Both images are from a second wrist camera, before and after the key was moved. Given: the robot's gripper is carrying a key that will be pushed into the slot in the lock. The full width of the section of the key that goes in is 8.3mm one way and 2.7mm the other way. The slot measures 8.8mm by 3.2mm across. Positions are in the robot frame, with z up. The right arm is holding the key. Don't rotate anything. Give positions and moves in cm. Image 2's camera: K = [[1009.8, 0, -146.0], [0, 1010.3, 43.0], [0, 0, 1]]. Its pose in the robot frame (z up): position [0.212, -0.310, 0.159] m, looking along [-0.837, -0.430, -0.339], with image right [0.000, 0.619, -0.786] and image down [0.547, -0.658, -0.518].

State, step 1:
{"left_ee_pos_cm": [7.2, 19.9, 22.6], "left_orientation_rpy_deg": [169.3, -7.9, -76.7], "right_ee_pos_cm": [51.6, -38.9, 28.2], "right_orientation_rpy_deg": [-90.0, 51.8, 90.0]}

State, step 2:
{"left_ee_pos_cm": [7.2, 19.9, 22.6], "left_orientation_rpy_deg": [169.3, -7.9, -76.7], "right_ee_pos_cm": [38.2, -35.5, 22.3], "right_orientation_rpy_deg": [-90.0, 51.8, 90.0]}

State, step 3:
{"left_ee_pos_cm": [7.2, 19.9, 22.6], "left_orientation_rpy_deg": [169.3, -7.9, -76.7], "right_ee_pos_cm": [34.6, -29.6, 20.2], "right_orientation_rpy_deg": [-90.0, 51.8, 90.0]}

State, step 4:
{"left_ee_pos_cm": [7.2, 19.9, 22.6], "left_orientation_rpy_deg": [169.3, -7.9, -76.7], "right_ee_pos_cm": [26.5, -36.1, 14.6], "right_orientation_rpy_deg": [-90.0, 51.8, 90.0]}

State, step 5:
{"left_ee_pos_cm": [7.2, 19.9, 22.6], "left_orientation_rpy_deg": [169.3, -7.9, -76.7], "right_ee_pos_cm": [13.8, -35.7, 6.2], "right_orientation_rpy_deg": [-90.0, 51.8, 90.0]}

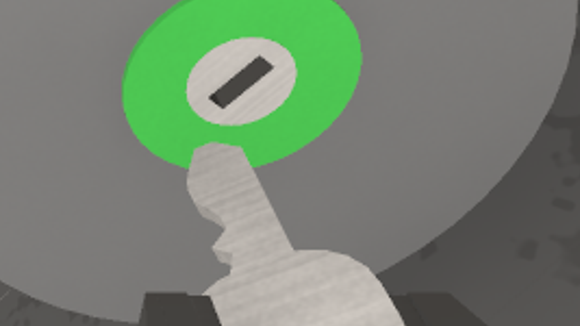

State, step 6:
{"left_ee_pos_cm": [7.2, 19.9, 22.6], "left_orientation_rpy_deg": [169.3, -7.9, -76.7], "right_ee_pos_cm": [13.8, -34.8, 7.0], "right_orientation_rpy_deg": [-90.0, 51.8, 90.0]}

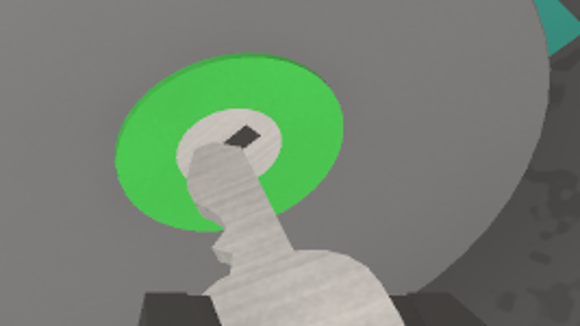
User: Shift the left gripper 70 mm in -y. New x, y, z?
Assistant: [7.2, 12.9, 22.6]
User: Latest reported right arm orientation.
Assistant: [-90.0, 51.8, 90.0]
